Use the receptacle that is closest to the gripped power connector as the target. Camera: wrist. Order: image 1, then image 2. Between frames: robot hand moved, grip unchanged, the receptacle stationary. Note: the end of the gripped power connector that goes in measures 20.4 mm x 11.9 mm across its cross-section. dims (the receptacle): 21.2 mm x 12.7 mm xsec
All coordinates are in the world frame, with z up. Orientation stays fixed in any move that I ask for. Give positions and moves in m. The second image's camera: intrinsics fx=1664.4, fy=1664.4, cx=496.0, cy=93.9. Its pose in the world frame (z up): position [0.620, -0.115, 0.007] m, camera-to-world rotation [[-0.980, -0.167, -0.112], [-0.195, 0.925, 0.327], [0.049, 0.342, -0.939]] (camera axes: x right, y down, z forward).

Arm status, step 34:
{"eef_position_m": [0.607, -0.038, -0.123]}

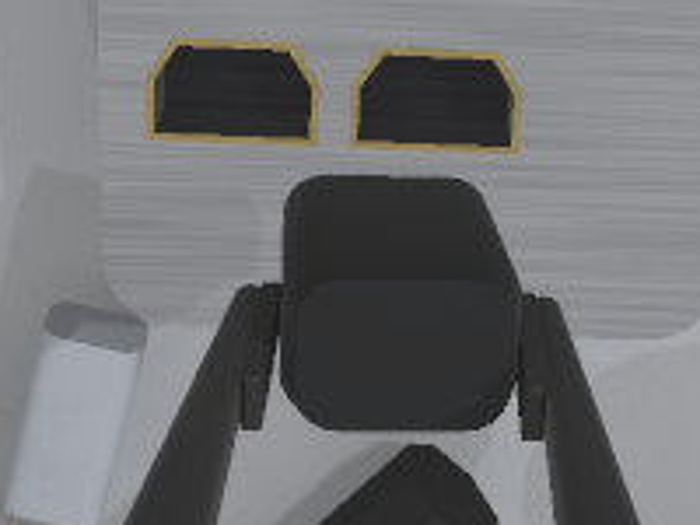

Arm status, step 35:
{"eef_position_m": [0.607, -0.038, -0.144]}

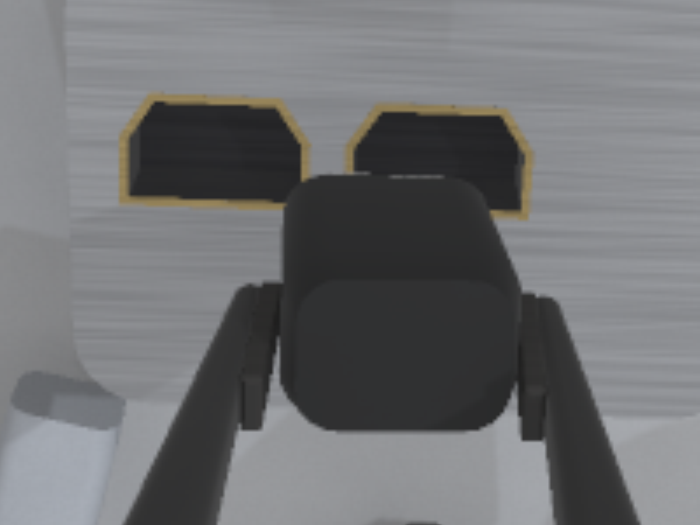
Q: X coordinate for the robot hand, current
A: 0.607 m
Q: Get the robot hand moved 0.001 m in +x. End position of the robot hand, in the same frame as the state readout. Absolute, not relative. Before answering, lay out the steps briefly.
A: Now at [0.607, -0.038, -0.144]
Move by [0.001, 0.000, 0.000]
x: 0.607 + 0.001 = 0.608
y: -0.038 + 0.000 = -0.038
z: -0.144 + 0.000 = -0.144
=> [0.608, -0.038, -0.144]
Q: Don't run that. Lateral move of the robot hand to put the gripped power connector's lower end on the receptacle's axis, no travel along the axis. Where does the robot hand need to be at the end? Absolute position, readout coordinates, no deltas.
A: [0.601, -0.043, -0.144]
